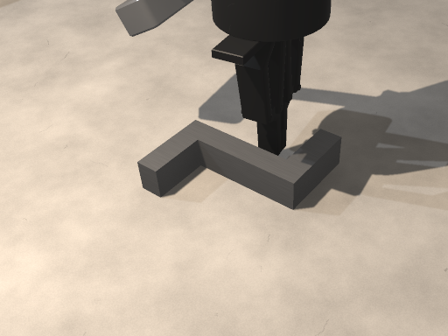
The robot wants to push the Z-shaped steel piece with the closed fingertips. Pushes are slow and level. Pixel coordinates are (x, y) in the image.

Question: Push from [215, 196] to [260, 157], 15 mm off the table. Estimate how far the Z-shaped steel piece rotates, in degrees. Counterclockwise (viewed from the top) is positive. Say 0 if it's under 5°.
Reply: 11
